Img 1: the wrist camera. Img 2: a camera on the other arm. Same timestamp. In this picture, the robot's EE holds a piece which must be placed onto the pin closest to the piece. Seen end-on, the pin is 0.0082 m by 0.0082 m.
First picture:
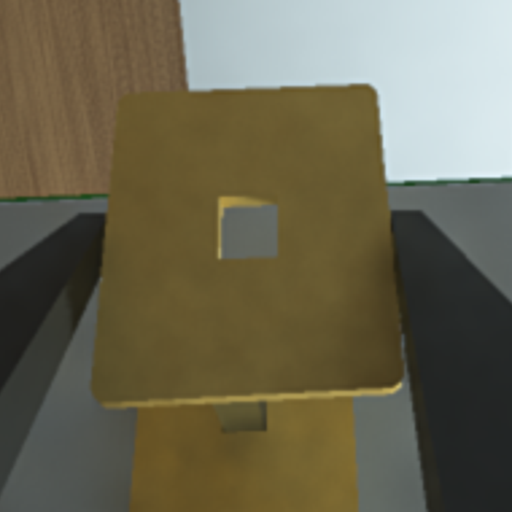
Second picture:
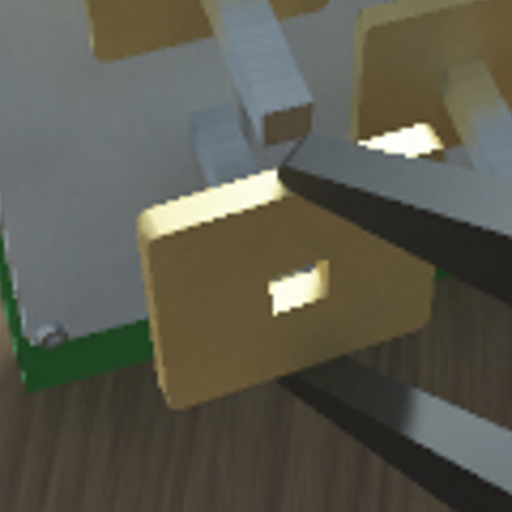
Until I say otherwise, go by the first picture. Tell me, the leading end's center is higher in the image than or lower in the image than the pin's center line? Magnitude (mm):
higher, 9.7 mm
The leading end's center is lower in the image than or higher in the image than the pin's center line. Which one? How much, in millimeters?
higher, 9.7 mm
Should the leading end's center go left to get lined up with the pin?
yes
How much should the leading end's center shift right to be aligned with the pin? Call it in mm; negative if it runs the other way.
-5.2
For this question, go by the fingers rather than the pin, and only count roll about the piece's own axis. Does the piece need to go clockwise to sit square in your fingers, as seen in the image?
Yes
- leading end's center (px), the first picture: [249, 235]
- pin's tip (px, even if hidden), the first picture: [228, 354]
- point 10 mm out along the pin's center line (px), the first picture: [222, 338]
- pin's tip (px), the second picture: [287, 125]
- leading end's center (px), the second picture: [288, 261]
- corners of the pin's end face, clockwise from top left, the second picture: [262, 114], [312, 101], [311, 135], [262, 148]
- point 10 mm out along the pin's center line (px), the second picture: [308, 173]
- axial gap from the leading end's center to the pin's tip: 28.2 mm
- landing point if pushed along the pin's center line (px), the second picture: [228, 117]
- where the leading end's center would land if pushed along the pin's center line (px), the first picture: [260, 290]
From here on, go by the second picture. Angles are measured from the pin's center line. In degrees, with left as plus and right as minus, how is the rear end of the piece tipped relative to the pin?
-3°
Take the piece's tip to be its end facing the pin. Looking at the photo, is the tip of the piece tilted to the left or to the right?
To the left.
